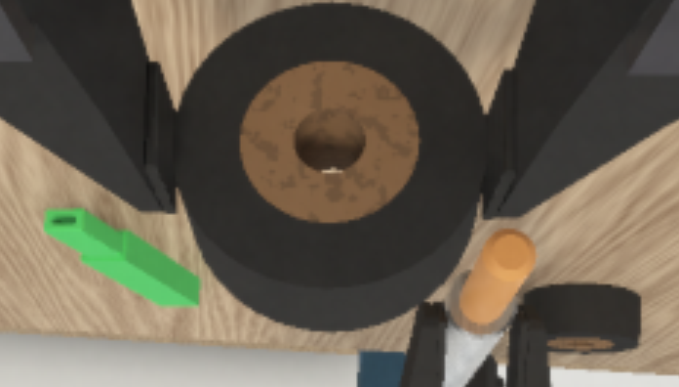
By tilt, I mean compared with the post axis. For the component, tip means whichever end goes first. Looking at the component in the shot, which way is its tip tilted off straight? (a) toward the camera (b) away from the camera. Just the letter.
a
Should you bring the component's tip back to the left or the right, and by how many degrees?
The left, 5°
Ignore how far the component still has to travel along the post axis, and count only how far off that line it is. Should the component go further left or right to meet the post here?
right
